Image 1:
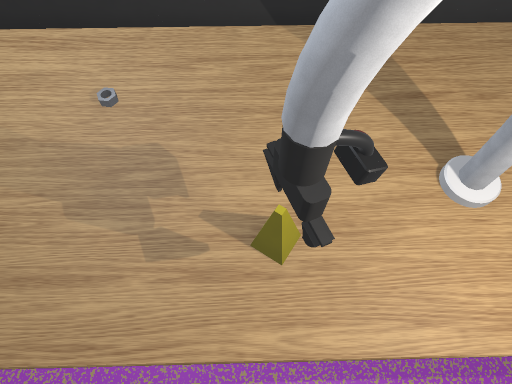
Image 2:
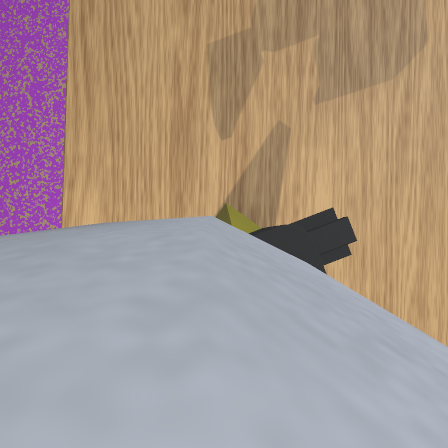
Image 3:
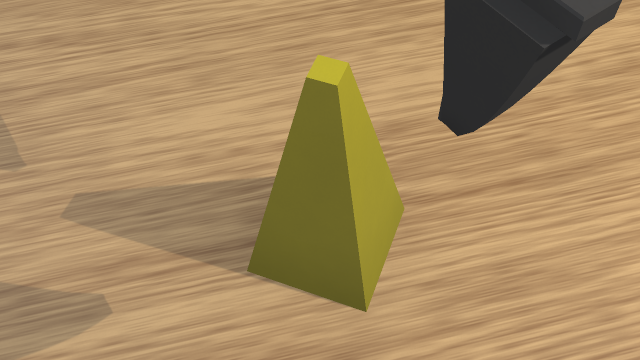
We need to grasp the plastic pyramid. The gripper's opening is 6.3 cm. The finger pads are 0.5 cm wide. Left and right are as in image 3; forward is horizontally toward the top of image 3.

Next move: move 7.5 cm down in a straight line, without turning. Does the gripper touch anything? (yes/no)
yes
